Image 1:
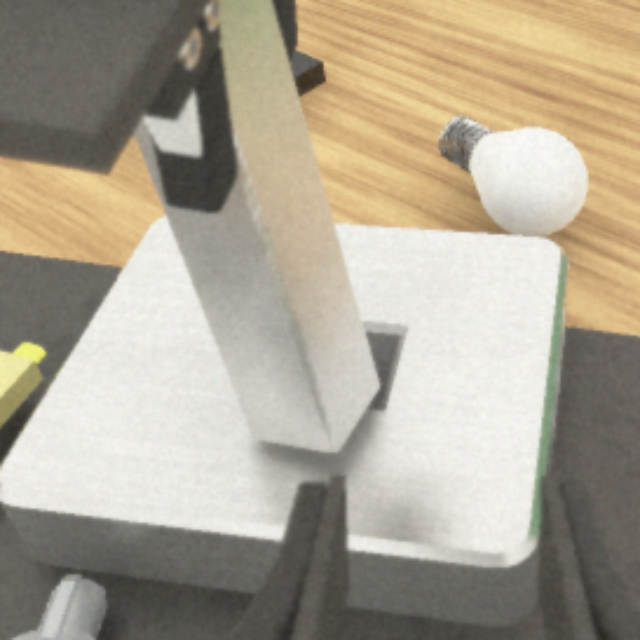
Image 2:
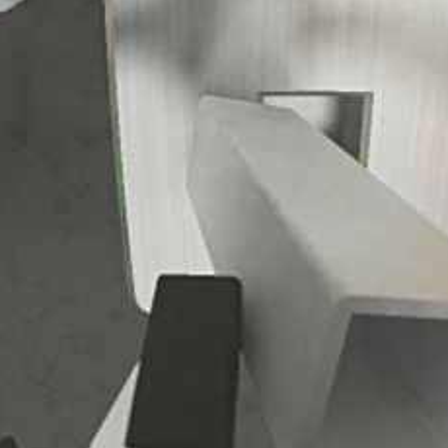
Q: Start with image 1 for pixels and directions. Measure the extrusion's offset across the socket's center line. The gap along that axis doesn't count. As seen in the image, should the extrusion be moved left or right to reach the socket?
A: Right
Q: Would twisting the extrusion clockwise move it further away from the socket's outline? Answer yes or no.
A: Yes
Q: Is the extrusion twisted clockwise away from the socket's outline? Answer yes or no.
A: Yes
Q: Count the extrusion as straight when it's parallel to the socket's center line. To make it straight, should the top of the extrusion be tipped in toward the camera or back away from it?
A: It should be tipped 10 degrees in toward the camera.
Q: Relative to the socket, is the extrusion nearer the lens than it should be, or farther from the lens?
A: Nearer
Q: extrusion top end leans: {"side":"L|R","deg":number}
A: {"side":"L","deg":5}
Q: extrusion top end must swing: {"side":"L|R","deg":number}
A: {"side":"R","deg":5}
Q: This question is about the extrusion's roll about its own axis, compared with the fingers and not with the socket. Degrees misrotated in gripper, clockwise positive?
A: +10°
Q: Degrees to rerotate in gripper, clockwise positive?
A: -10°
